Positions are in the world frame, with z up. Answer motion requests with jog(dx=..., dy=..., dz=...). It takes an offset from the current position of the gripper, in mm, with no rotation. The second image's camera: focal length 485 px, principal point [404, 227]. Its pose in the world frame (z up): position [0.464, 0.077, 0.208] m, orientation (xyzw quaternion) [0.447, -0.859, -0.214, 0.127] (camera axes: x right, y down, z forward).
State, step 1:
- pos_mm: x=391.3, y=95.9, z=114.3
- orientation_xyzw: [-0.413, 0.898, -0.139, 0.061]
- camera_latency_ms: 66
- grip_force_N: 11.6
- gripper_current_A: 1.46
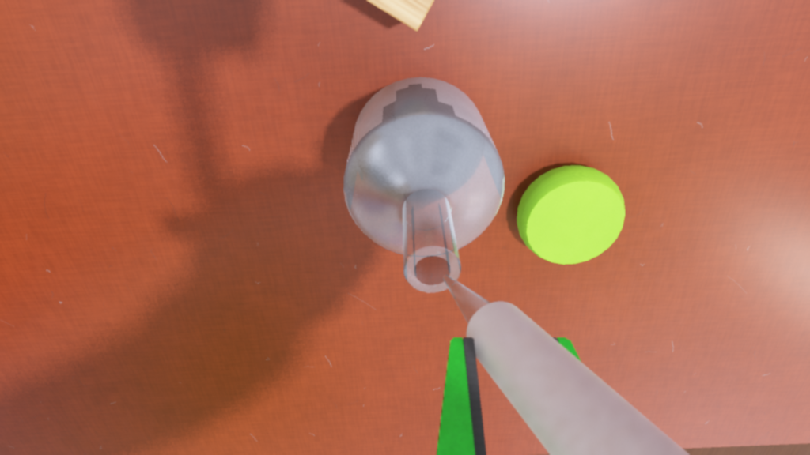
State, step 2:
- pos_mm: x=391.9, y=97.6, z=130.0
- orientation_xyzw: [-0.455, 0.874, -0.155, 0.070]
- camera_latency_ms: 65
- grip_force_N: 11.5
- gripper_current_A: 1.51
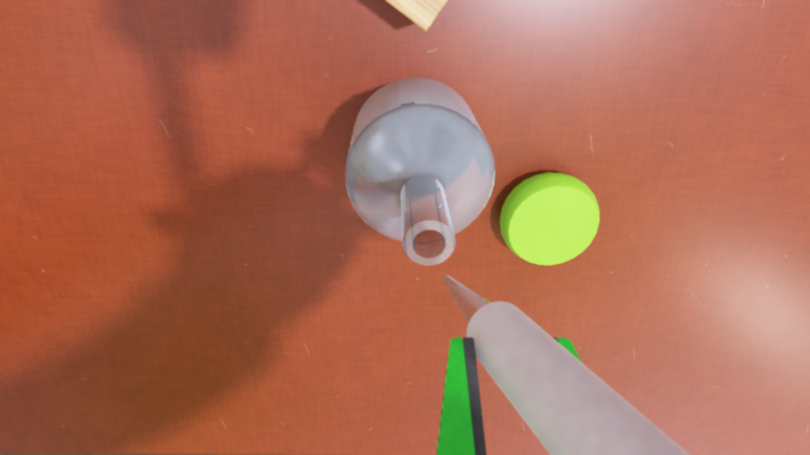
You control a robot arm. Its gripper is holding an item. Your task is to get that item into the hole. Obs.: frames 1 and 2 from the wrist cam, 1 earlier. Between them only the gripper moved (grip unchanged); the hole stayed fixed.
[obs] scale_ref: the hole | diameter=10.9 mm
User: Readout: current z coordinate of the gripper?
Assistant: 130.0
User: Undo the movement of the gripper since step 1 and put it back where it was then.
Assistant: jog(dx=-0.6, dy=-1.7, dz=-15.7)
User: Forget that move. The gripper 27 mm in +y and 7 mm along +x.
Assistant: jog(dx=7.0, dy=27.0, dz=0.0)
